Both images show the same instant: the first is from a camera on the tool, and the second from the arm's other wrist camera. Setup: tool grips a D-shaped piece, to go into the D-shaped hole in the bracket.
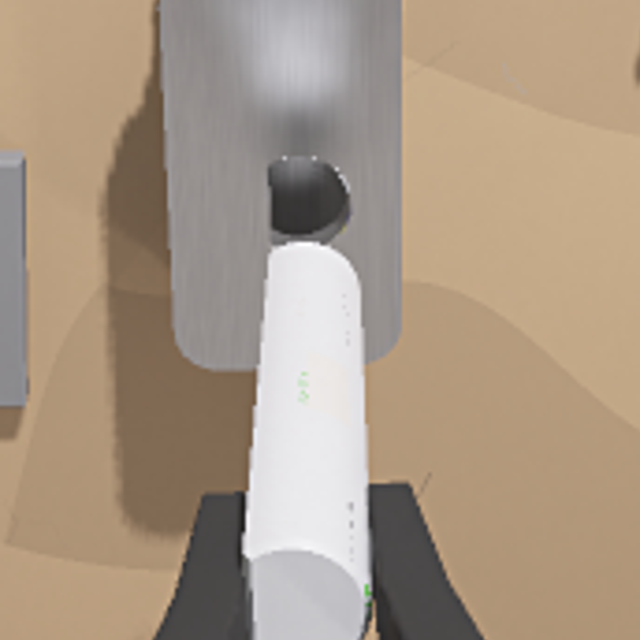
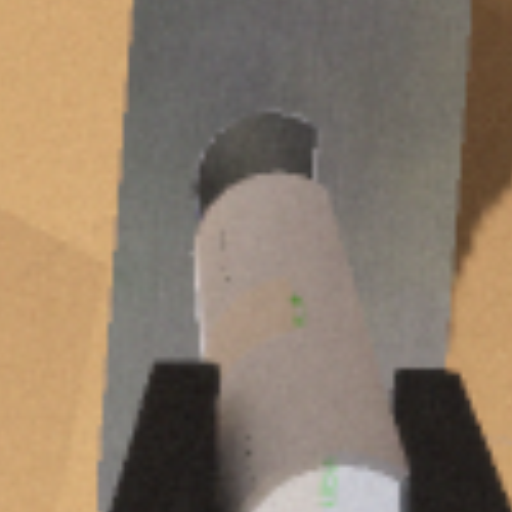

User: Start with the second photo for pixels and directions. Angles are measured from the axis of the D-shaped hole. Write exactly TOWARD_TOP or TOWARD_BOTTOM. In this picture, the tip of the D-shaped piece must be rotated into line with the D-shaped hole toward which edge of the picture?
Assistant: TOWARD_BOTTOM

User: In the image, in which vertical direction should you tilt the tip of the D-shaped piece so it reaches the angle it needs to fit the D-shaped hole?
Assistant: Down

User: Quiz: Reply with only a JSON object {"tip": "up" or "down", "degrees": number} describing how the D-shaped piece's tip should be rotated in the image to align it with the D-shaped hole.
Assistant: {"tip": "down", "degrees": 3}

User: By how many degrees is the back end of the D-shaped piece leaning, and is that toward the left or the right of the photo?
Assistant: 2°, toward the right.

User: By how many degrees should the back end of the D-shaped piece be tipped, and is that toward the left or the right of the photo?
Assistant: 2°, toward the left.

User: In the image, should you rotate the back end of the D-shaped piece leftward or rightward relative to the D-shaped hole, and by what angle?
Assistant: Leftward, 2°
